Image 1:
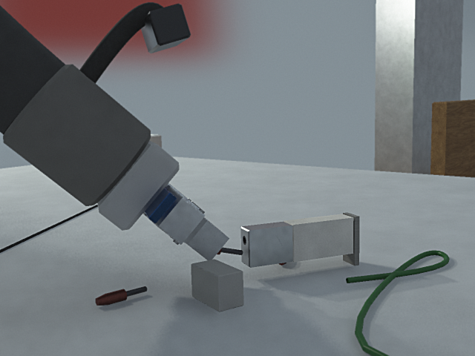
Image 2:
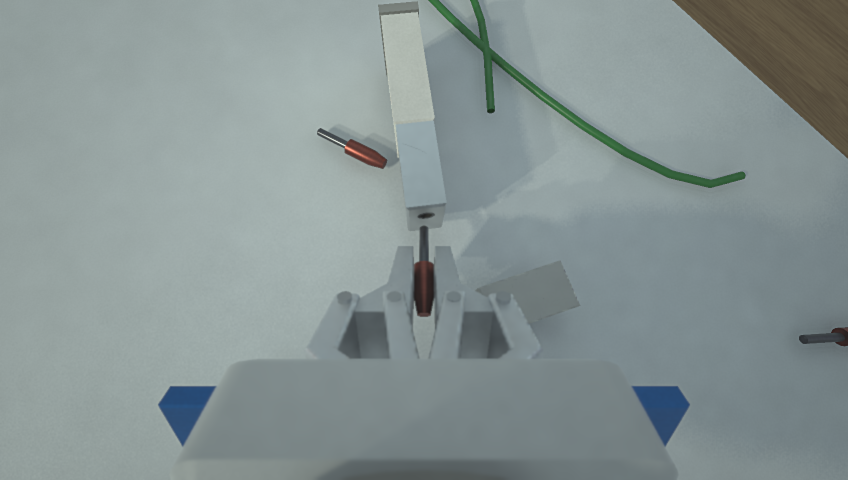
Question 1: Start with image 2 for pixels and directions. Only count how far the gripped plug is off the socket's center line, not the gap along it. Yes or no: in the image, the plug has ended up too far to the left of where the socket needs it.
Yes
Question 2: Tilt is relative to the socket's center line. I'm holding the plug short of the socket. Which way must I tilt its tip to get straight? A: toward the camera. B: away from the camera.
A
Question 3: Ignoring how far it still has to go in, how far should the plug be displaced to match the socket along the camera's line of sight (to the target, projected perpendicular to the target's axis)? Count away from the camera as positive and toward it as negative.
-10 mm
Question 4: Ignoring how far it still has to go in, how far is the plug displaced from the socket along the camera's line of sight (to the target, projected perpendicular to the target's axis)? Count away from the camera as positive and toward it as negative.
+10 mm
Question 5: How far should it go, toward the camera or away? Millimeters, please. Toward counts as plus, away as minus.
+10 mm
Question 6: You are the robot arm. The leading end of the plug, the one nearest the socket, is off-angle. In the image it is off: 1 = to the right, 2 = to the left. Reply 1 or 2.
1
